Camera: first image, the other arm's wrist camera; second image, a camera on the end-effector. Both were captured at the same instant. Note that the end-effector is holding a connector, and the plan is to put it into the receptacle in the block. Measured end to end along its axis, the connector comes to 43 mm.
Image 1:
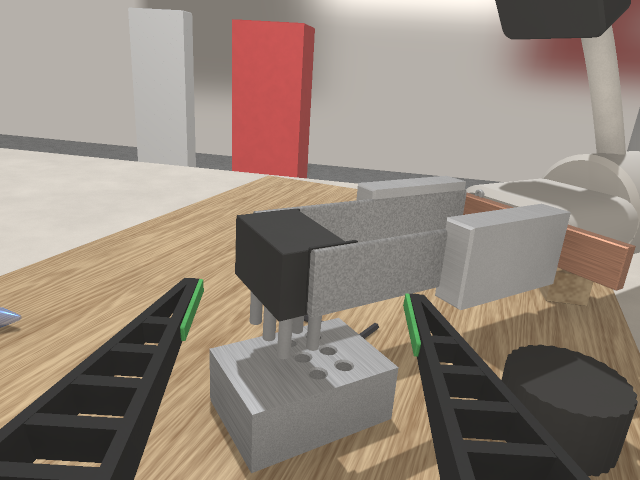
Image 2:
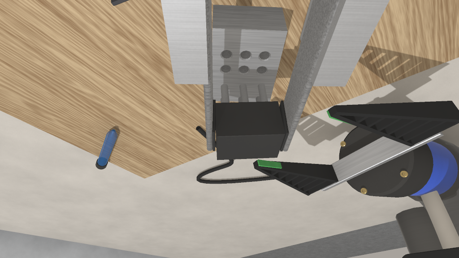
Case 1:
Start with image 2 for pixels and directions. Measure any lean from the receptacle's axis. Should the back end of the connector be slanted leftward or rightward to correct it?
It should be slanted leftward.
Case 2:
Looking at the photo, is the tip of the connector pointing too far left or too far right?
It's pointing too far left.
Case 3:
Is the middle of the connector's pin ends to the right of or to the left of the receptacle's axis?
left
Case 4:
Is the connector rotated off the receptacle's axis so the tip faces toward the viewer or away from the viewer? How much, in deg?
0 deg
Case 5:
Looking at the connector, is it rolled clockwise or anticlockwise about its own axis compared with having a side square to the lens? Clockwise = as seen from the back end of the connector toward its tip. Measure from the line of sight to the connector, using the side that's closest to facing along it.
clockwise
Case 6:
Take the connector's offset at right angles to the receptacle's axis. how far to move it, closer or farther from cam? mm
closer, 14.5 mm
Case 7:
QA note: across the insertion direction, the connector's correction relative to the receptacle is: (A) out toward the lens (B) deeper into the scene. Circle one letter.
A
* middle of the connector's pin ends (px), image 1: [283, 334]
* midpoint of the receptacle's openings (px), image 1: [315, 353]
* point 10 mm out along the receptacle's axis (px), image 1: [317, 331]
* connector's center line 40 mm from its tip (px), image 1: [289, 237]
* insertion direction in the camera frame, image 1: [-0.06, 0.94, 0.34]
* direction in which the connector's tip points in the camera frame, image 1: [-0.09, 0.92, 0.38]
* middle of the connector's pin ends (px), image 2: [242, 92]
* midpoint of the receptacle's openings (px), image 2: [244, 63]
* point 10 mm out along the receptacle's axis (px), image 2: [245, 73]
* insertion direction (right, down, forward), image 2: [-0.01, -0.81, 0.59]
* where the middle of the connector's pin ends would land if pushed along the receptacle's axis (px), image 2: [241, 79]
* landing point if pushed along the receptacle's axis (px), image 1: [281, 361]
